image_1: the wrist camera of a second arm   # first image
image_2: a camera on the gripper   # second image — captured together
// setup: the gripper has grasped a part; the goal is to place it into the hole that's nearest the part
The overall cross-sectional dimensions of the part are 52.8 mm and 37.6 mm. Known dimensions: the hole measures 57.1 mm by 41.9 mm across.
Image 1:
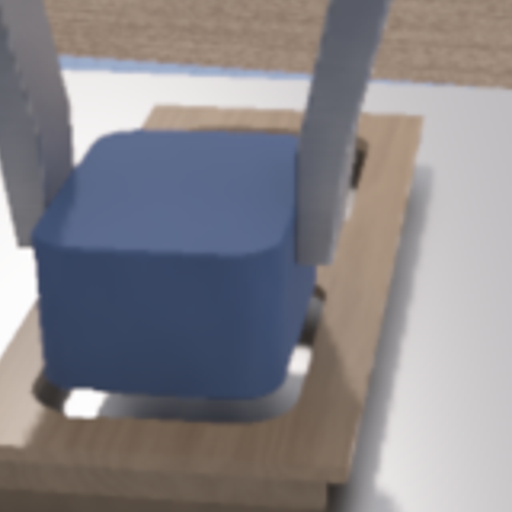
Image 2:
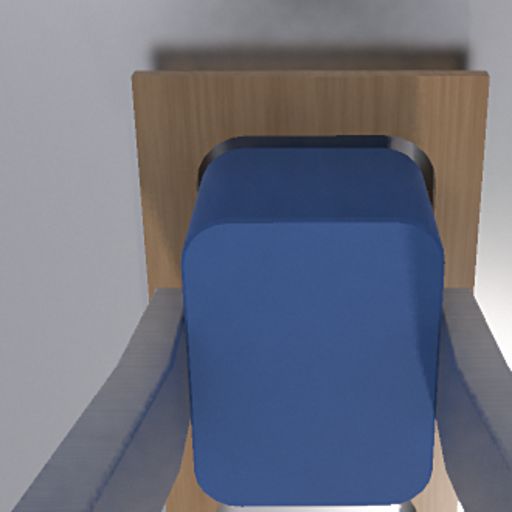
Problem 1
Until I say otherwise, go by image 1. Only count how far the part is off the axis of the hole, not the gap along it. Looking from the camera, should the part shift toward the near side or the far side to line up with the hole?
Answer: Far side
